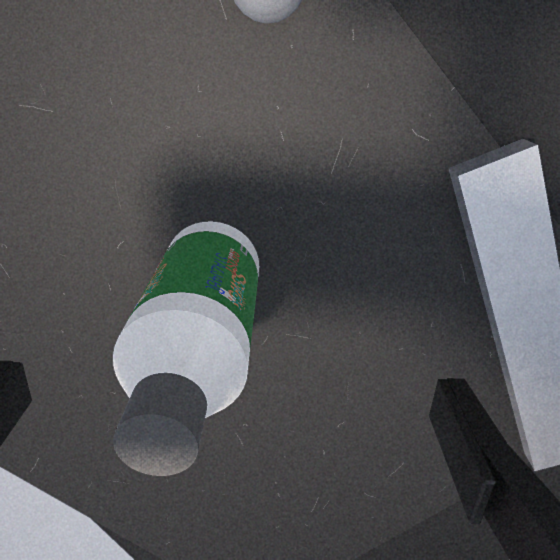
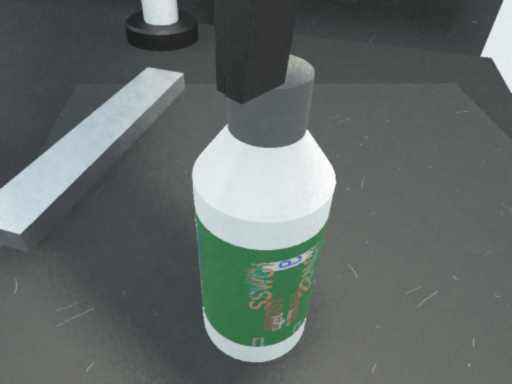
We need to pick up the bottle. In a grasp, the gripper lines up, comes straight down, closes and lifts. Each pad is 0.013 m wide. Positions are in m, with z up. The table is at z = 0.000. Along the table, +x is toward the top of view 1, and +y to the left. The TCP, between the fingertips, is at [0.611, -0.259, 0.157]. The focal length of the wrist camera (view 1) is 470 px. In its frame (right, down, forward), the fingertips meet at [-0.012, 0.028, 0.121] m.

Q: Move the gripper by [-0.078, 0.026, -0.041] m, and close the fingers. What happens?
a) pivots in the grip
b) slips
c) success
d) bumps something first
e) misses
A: e

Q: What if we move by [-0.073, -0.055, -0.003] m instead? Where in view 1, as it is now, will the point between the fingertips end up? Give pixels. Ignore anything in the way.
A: [406, 557]

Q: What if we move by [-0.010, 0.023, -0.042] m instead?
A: [178, 331]

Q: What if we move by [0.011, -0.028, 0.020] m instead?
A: [353, 415]

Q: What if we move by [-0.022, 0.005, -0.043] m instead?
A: [231, 358]

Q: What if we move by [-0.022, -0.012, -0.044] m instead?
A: [278, 355]

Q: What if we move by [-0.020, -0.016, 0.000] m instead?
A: [293, 445]

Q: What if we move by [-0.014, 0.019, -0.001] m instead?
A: [166, 426]

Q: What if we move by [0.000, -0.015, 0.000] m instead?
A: [290, 389]
